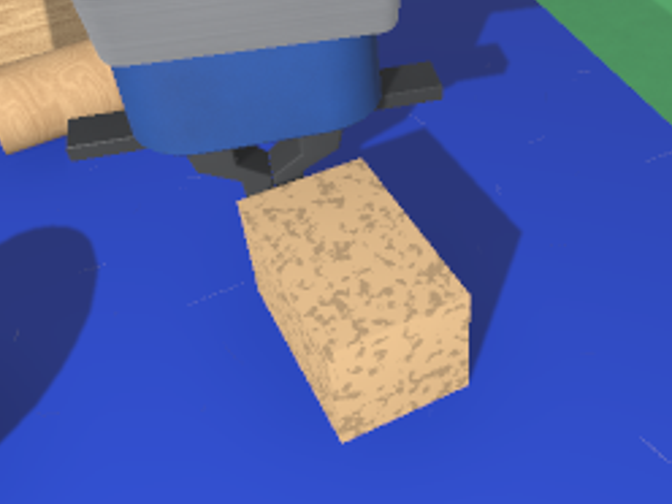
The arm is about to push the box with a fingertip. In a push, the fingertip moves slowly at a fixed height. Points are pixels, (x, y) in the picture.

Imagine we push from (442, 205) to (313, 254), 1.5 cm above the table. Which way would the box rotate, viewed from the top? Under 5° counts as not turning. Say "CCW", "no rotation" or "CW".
CCW
